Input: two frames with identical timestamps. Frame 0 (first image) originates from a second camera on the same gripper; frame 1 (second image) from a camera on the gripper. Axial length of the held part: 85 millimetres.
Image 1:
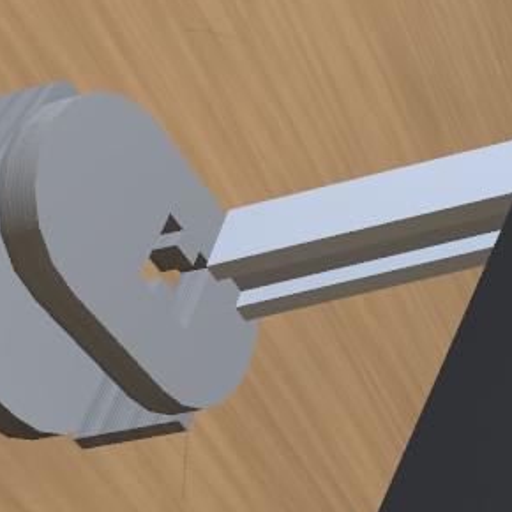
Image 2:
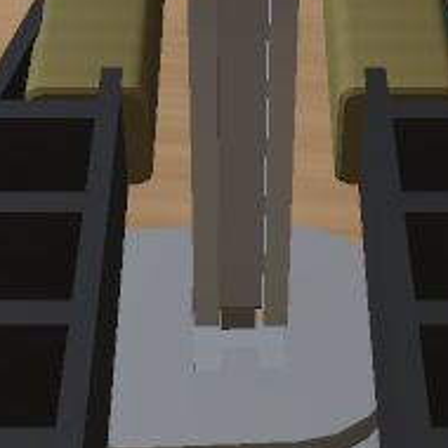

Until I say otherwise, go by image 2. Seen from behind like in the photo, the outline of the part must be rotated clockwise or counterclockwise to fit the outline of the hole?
counterclockwise
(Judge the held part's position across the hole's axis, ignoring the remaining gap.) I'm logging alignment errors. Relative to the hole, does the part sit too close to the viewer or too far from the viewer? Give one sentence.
It sits too close to the viewer.
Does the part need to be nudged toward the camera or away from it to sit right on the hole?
Away from it
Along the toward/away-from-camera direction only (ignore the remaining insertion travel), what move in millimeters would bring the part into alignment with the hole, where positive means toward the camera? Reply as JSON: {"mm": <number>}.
{"mm": -1.1}
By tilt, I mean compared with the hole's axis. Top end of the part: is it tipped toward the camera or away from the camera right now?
away
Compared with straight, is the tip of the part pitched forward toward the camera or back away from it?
The tip is pitched forward toward the camera.
